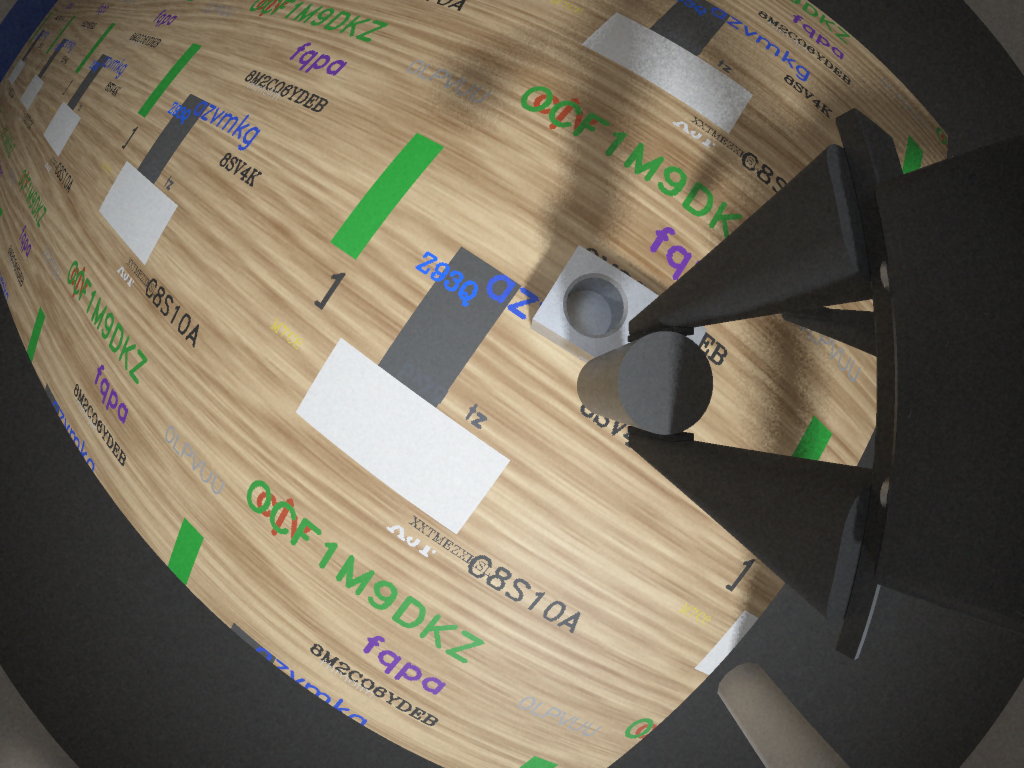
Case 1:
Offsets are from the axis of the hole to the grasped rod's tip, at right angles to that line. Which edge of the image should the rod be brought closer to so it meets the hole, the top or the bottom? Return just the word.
top

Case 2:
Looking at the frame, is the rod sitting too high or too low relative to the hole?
Too low

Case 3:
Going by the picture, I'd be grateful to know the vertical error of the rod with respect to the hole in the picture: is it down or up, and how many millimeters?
Down, 42.8 mm

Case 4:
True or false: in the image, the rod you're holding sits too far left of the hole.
False

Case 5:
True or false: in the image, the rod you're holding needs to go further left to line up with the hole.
True
